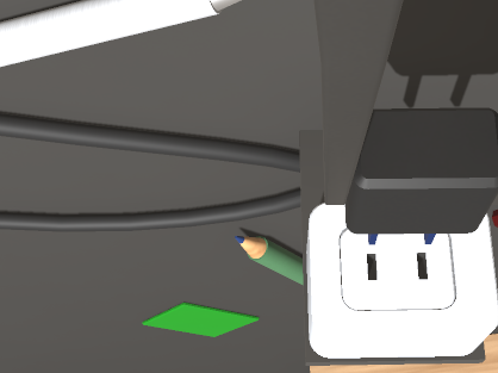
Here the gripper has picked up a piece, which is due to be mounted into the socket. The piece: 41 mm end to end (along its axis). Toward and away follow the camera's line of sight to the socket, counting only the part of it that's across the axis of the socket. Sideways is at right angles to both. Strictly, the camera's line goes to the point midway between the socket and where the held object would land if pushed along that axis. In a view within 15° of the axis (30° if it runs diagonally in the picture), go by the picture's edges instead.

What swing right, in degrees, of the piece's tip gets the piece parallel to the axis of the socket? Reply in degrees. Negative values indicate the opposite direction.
-1
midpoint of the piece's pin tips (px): [398, 232]
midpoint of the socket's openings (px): [397, 266]
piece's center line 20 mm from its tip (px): [411, 195]
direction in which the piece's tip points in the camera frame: [0.02, 0.33, 0.94]
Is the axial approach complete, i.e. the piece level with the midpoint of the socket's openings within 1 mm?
no
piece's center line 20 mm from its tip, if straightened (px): [412, 194]
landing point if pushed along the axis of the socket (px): [387, 263]
